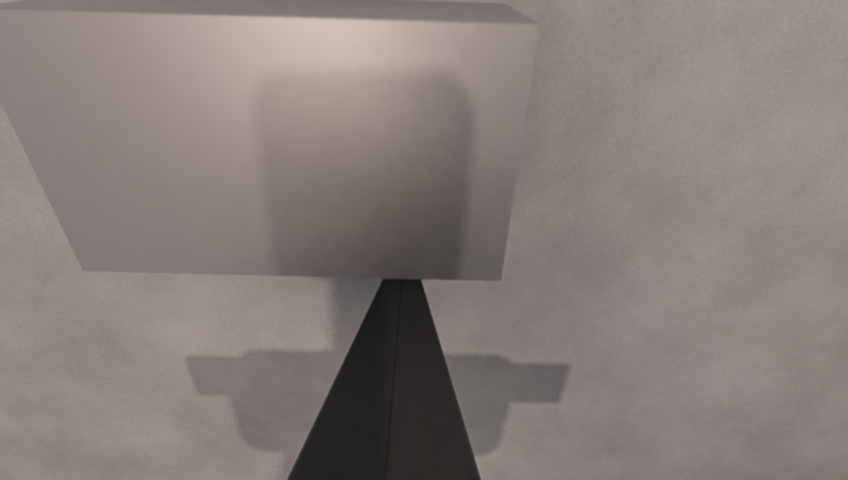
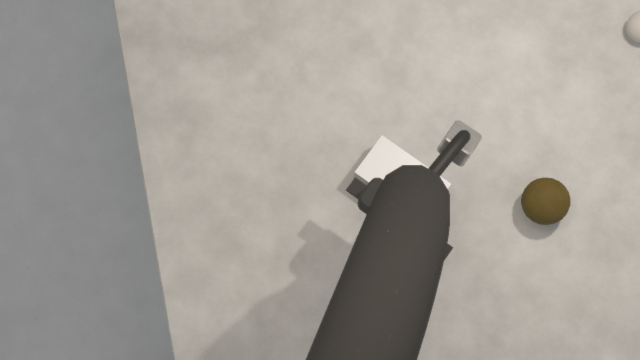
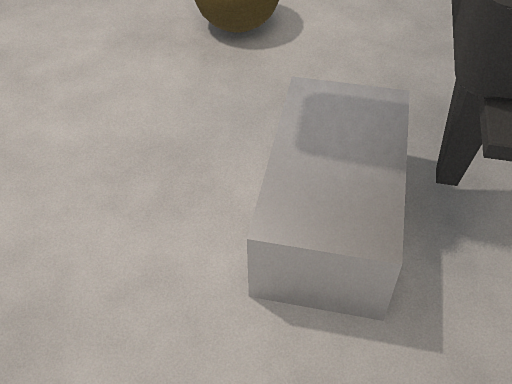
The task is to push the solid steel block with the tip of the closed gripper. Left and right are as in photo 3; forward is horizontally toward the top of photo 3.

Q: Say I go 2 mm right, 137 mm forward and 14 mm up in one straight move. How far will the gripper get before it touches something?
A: All the way
